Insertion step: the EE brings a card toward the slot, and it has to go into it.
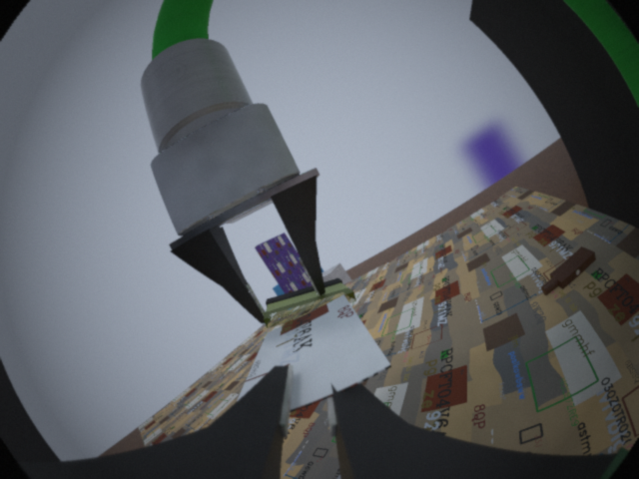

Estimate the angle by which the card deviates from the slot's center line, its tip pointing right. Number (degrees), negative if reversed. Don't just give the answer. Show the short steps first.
Tip at x=305, y=315
50 mm back along its center line: x=303, y=352
If it were straight, that would be at x=315, y=350
The difference has a component of 11.9 px left
At about 2.43 px/mm, that's 11.9 / 2.43 = 4.9 mm
Its tail end leans asin(4.9 / 50) = 6° that way, so its tip points right
Answer: 6
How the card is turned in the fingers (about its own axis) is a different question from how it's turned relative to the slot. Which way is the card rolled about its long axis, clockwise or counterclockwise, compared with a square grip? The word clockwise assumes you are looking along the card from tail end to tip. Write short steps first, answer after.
Across its tip, its midline runs from x=269, y=332 to x=342, y=296
Square in the fingers, that would run from x=263, y=315 to x=346, y=314
So it's rolled about 27° counterclockwise
Answer: counterclockwise
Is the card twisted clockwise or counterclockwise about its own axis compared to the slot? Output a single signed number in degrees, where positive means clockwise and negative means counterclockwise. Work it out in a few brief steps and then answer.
Across its tip, its midline runs from x=269, y=332 to x=342, y=296
Matched to the slot, that would run from x=265, y=325 to x=345, y=303
So it's rolled about 12° counterclockwise
Answer: -12
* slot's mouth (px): x=310, y=310
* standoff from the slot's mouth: 3.2 mm
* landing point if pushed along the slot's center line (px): x=304, y=313
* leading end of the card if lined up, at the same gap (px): x=311, y=312
